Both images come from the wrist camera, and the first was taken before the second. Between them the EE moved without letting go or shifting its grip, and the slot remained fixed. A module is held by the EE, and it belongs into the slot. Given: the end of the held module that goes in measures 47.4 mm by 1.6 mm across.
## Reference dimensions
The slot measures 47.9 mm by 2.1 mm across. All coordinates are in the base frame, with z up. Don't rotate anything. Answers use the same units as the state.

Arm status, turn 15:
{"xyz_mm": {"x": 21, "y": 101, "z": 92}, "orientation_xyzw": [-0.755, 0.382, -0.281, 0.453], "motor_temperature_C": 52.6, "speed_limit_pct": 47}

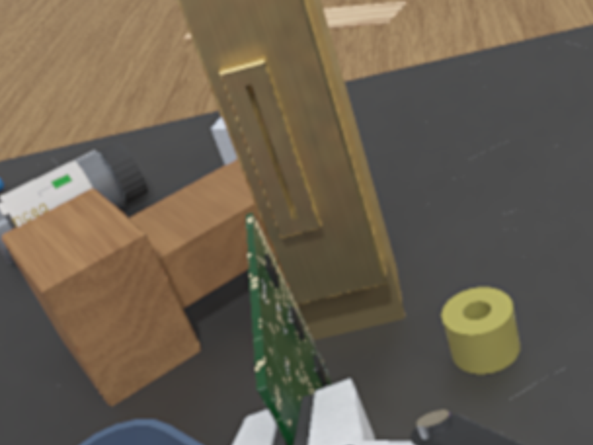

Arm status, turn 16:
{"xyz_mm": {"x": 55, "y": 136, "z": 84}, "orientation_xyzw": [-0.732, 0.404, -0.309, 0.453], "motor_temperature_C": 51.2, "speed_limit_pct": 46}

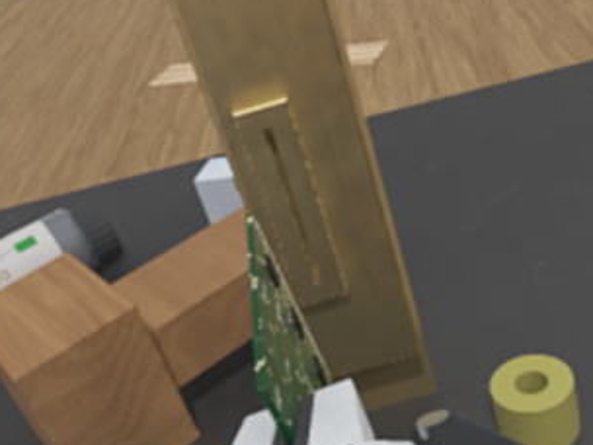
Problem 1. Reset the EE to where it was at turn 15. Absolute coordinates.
{"x": 21, "y": 101, "z": 92}
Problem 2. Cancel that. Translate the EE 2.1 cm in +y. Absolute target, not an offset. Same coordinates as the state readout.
{"x": 55, "y": 157, "z": 84}
